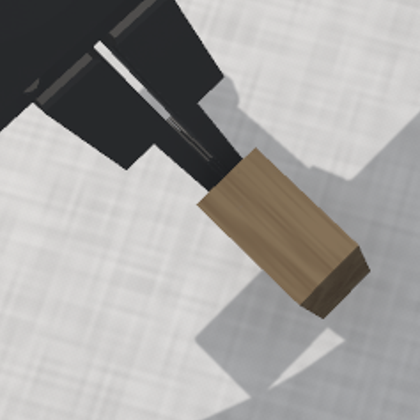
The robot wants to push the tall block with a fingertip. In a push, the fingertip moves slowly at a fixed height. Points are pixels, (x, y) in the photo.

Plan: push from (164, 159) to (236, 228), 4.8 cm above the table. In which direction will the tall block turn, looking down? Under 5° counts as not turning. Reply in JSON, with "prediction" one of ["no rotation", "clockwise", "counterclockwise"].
{"prediction": "counterclockwise"}
